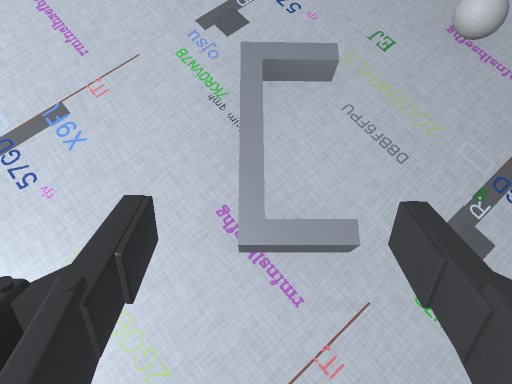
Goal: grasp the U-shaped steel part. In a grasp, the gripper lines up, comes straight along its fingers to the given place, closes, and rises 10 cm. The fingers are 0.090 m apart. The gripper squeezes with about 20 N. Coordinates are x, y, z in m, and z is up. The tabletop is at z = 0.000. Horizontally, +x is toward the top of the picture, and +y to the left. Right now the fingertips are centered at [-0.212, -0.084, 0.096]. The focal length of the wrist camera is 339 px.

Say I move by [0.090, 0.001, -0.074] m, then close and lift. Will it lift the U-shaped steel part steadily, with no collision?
Yes.

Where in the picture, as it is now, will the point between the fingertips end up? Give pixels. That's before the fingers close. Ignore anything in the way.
[261, 121]

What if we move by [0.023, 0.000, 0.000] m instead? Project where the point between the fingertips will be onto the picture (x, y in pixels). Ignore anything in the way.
[274, 164]

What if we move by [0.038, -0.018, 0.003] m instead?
[318, 129]

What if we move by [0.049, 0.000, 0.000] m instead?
[273, 110]

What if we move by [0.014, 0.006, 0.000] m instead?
[260, 186]
